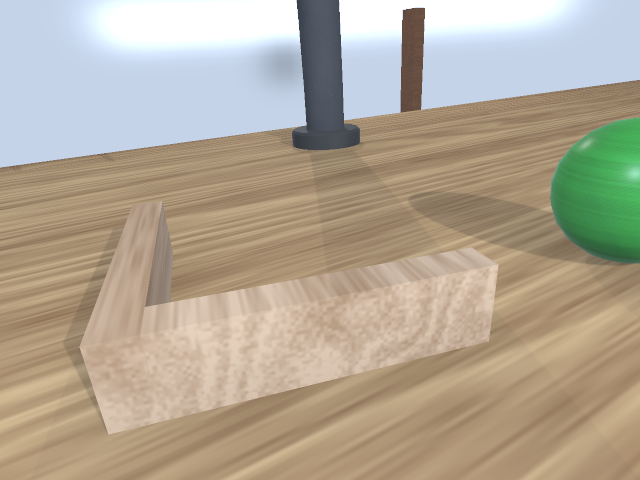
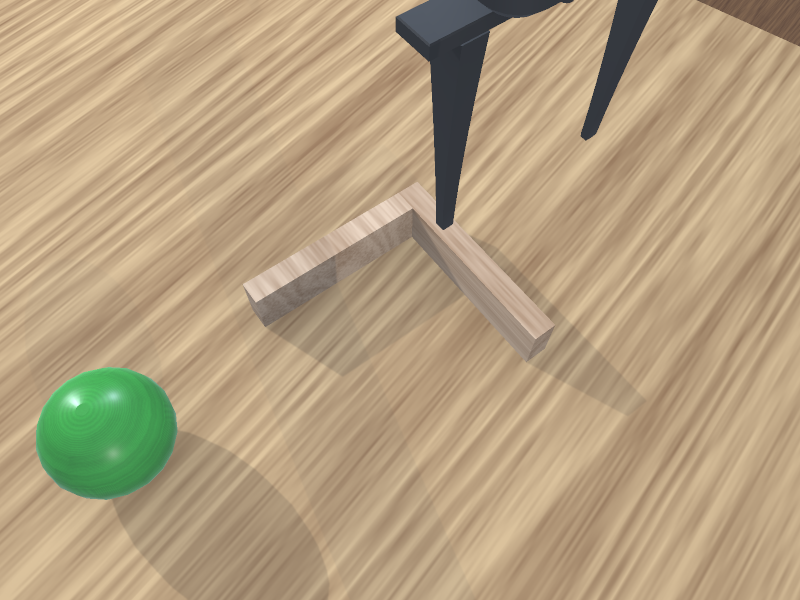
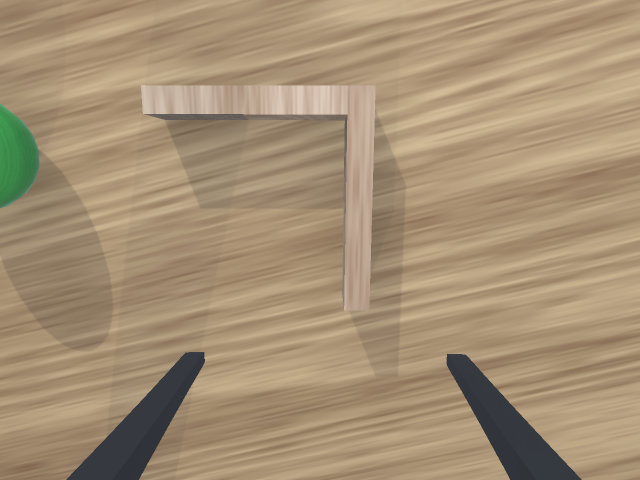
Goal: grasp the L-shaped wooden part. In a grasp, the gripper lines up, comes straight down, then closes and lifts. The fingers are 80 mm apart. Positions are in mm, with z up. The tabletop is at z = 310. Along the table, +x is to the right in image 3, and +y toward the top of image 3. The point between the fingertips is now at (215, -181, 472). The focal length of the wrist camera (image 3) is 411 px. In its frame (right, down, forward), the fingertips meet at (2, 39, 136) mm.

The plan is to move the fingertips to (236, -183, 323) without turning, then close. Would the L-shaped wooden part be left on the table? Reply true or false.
false
